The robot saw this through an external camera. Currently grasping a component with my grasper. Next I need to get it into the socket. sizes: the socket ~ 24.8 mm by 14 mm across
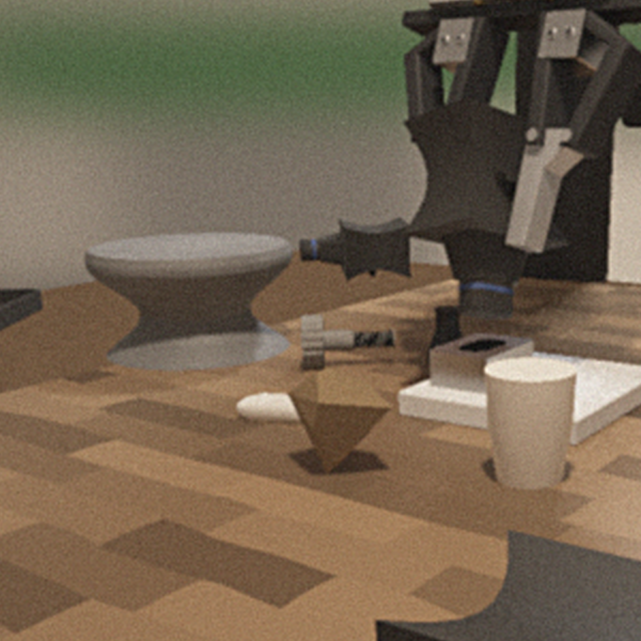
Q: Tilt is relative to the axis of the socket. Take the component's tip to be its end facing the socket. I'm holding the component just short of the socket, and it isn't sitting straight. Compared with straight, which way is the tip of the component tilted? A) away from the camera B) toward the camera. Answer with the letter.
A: B
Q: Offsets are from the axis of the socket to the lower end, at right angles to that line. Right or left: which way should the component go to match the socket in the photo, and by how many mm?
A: Left, 1.4 mm
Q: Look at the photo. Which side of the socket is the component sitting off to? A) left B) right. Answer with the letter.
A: B
